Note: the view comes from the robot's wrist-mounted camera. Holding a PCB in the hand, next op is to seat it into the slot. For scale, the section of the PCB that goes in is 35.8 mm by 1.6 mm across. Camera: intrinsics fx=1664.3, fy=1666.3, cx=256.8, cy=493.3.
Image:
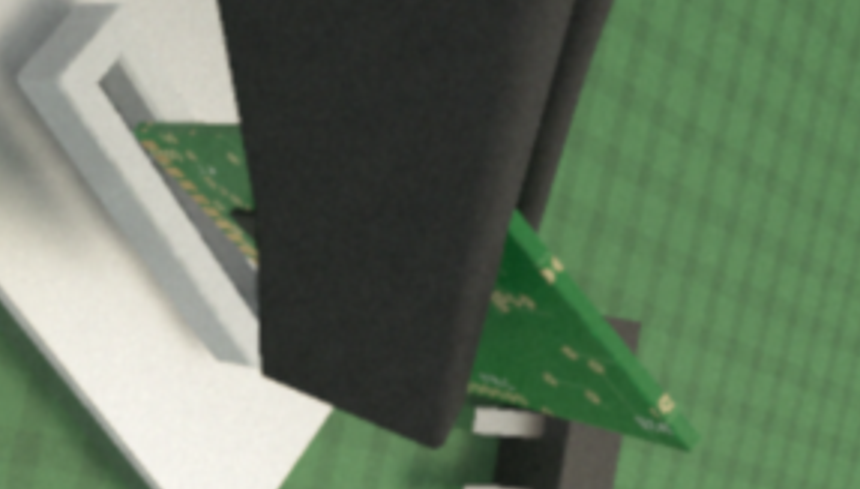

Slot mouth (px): (194, 198)
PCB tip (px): (243, 243)
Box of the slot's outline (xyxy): [100, 58, 276, 322]
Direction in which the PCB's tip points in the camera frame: [-0.43, -0.20, 0.88]
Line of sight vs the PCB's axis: 26°
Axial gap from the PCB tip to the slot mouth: 11.8 mm
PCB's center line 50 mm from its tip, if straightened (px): (636, 288)
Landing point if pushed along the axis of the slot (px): (171, 235)
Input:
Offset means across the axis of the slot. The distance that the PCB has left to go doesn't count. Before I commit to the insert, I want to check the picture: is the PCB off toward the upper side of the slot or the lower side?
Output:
It's off toward the lower side in the picture.
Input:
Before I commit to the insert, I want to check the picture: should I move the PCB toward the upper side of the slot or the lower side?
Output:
Move it toward the upper side in the picture.
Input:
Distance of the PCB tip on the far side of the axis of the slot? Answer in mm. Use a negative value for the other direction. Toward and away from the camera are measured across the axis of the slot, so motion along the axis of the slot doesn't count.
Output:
-3.0
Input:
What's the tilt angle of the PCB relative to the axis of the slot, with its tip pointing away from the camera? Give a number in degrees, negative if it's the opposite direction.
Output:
20
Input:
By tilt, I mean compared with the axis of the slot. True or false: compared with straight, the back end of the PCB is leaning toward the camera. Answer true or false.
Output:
true
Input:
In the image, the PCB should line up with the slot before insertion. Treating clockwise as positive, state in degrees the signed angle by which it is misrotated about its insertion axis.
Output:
-3°
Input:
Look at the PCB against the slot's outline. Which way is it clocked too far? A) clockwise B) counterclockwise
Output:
B
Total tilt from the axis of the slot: 20°
